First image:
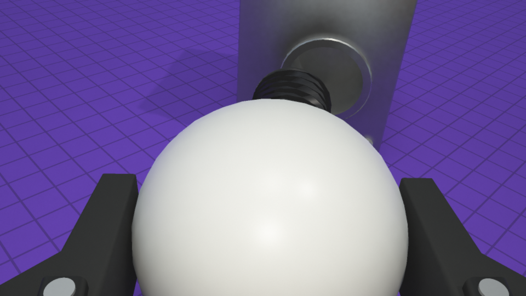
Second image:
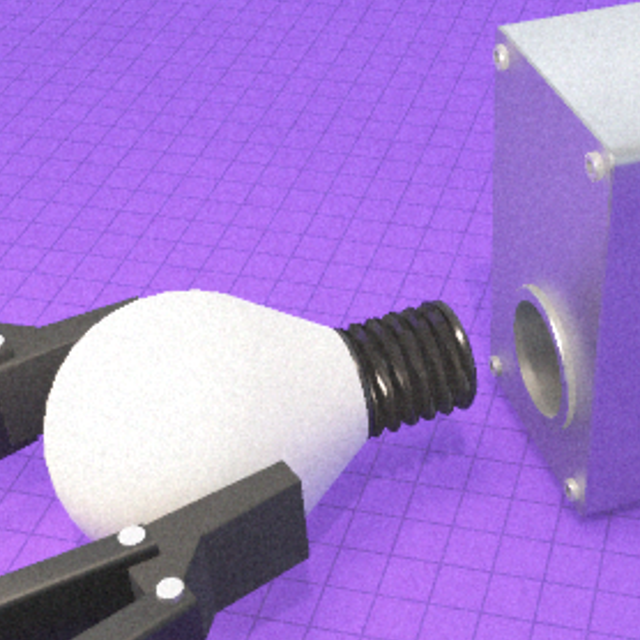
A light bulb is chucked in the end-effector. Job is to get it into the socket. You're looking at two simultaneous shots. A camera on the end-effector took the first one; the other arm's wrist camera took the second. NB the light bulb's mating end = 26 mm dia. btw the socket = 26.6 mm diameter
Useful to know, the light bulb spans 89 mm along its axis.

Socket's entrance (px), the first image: (324, 83)
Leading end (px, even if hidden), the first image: (291, 101)
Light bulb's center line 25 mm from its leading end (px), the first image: (284, 144)
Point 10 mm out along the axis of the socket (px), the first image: (320, 96)
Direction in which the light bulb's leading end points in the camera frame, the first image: [0.13, -0.56, 0.82]
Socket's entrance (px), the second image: (536, 359)
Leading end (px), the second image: (453, 353)
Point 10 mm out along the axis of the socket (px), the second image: (494, 369)
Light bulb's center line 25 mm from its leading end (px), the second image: (349, 384)
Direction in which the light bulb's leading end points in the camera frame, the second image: [0.90, -0.27, 0.34]
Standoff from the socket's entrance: 16.2 mm
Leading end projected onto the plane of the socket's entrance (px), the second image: (521, 336)
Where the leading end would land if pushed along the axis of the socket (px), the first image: (299, 80)
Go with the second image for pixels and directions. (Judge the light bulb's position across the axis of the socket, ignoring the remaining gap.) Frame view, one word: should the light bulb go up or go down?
down
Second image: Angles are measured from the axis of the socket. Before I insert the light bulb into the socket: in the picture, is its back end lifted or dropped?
Dropped
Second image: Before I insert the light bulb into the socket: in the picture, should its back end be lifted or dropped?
Lifted
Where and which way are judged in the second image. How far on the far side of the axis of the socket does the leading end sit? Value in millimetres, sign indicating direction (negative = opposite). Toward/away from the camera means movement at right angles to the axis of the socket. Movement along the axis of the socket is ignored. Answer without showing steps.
6.8
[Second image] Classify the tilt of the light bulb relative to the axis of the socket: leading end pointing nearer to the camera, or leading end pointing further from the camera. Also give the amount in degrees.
4° further
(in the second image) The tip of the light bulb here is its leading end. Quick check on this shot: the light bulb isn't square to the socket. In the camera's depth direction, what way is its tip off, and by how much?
Away from the camera, 4°
